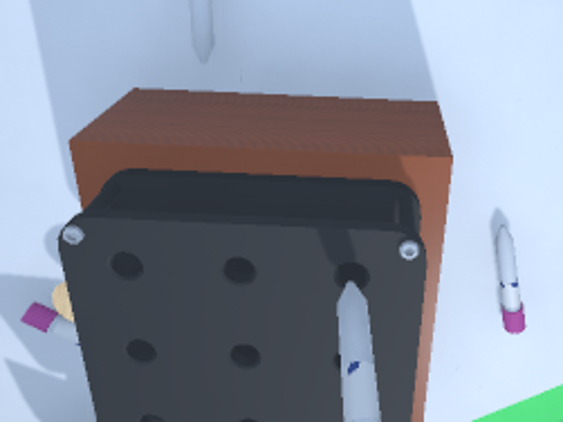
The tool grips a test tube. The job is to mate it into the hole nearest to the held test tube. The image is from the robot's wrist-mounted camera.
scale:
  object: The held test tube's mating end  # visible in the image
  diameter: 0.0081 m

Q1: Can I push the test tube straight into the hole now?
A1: No. Tilt the test tube's back end 7° to the left and 9° nearer to the camera, pivoting on its tip. Shift the test tube 1 mm nearer to the camera. Then slide it straight in.
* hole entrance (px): (351, 276)
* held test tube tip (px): (350, 283)
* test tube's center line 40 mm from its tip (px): (362, 420)
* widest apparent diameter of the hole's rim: 32 px
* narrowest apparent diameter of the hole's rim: 25 px
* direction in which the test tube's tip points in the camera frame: [-0.10, -0.55, 0.83]
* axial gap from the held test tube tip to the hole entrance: 2 mm
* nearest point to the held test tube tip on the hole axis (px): (351, 280)
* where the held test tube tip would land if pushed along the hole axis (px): (350, 280)
